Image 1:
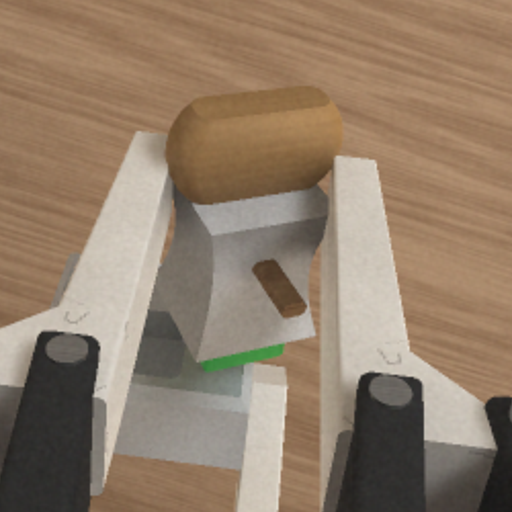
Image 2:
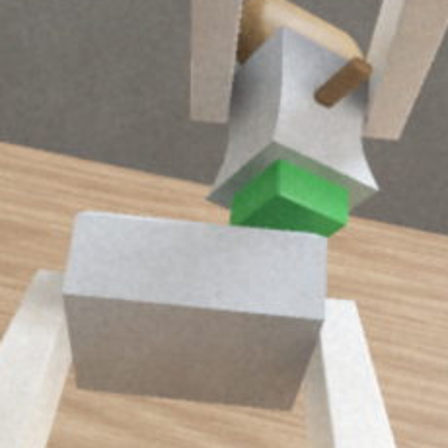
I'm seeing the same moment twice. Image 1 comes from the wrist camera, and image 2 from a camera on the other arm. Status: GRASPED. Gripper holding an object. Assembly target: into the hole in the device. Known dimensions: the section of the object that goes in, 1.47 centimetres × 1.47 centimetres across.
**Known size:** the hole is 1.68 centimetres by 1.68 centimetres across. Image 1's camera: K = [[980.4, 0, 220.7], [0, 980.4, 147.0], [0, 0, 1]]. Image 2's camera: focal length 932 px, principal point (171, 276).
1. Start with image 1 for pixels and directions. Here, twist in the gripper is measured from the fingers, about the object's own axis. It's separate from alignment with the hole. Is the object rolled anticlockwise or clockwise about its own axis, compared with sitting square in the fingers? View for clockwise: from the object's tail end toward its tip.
Anticlockwise
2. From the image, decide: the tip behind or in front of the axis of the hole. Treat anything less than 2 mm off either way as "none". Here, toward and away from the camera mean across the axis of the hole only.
In front
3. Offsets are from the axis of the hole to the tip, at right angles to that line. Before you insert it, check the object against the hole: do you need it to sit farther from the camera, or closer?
Farther
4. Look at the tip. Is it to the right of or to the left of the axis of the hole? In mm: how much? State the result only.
15.5 mm right
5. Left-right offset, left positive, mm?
-15.5 mm
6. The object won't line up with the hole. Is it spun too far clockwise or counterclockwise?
It's spun 28° too far counterclockwise.
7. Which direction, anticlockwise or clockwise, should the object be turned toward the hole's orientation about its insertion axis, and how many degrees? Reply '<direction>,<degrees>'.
clockwise,28
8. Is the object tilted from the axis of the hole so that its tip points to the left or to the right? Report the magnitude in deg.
1 degree left
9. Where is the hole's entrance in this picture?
(139, 340)
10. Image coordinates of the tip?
(227, 336)
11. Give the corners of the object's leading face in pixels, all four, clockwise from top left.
(176, 317), (248, 303), (281, 355), (205, 373)
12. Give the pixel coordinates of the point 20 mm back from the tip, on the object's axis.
(241, 245)
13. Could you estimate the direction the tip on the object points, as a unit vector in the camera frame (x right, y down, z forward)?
[-0.10, 0.84, 0.53]
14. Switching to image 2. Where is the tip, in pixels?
(287, 228)
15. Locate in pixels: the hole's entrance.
(190, 256)
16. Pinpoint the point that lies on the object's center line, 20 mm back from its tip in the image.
(293, 134)
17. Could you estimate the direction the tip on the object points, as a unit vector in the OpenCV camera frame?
[-0.12, 0.86, -0.50]
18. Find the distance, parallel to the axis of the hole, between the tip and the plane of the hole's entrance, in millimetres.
5.9 mm
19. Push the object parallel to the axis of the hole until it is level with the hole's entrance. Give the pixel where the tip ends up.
(285, 258)
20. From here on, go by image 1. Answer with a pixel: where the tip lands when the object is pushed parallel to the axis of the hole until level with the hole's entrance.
(224, 361)
